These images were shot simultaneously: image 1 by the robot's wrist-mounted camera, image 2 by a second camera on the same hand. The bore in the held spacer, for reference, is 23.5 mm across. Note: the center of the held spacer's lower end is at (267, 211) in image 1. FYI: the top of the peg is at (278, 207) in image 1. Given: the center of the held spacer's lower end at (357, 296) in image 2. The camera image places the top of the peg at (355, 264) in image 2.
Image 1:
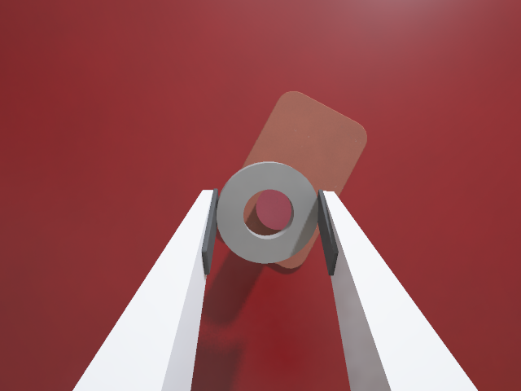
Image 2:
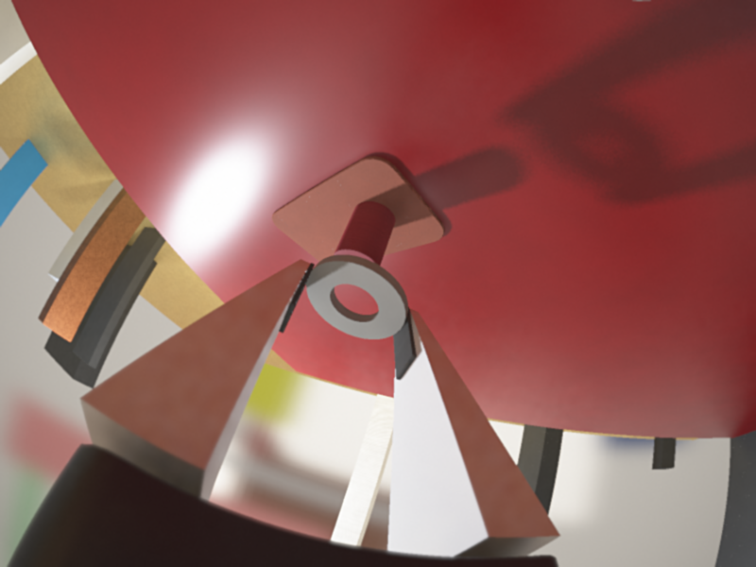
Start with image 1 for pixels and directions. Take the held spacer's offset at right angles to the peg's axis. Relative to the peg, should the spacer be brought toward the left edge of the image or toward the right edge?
It should be brought toward the right edge.

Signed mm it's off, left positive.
6.2 mm

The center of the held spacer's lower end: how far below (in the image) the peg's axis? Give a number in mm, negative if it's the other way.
1.9

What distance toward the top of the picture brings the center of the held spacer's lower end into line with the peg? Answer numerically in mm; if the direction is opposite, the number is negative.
1.9

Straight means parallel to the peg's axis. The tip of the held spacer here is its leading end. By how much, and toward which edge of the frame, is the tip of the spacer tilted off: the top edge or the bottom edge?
14° toward the top edge

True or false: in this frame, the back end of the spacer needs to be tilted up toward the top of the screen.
True

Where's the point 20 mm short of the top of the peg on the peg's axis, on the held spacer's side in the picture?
(280, 207)

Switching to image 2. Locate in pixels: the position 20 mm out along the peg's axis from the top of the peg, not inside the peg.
(341, 300)

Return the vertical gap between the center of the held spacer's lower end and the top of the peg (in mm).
15.8 mm

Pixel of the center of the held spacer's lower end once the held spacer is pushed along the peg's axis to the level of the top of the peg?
(368, 268)

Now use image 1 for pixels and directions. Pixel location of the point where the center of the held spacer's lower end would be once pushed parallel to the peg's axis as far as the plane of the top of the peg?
(266, 211)

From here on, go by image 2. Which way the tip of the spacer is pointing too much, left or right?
It points too much to the right.

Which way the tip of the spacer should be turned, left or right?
It should be turned to the left.
